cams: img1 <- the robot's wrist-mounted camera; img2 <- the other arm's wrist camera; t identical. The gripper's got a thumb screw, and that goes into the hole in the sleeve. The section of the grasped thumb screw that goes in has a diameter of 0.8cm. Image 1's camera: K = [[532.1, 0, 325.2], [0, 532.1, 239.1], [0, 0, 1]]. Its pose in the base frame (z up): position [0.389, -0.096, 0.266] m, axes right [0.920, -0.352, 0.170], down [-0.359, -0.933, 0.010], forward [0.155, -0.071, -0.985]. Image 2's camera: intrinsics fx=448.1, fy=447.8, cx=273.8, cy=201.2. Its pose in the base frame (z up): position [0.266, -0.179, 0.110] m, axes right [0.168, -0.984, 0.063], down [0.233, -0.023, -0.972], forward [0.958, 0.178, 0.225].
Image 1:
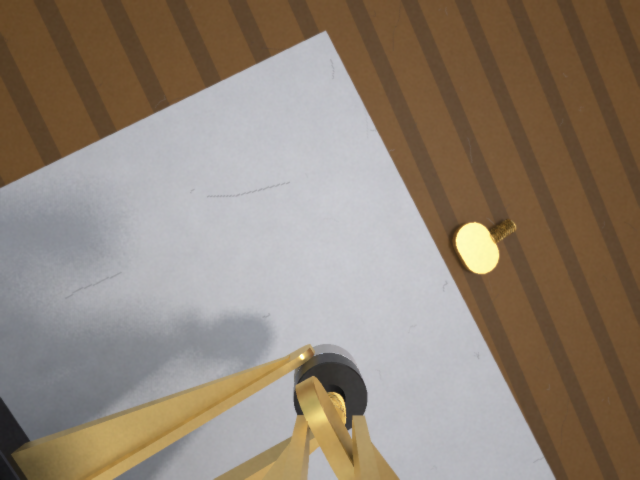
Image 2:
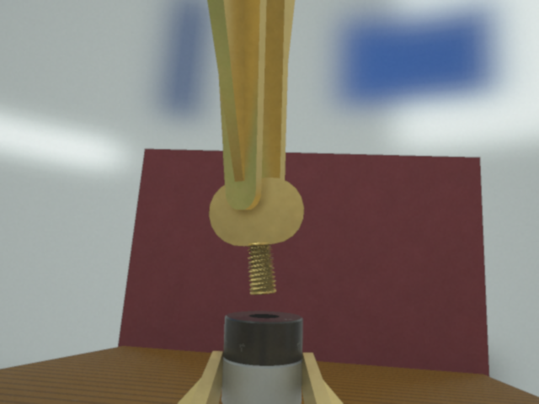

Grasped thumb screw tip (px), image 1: (331, 405)
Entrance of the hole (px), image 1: (330, 398)
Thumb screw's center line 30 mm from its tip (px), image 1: (330, 439)
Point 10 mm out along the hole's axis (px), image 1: (333, 410)
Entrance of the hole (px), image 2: (264, 316)
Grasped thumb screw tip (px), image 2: (263, 293)
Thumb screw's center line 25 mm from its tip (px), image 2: (256, 208)
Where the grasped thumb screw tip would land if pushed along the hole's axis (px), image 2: (262, 315)
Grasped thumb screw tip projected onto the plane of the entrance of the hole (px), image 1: (330, 397)
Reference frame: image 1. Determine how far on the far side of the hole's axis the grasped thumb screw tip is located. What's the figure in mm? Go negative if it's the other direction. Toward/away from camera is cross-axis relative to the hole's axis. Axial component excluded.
0
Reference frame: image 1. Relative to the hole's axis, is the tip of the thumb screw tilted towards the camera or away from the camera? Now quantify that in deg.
Away, 5.5 deg
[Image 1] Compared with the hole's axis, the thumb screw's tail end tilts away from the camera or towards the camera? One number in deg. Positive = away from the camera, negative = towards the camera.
-5.5
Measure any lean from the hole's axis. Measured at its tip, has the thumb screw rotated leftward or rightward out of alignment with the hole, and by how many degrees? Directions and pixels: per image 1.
Rightward, 3.2°
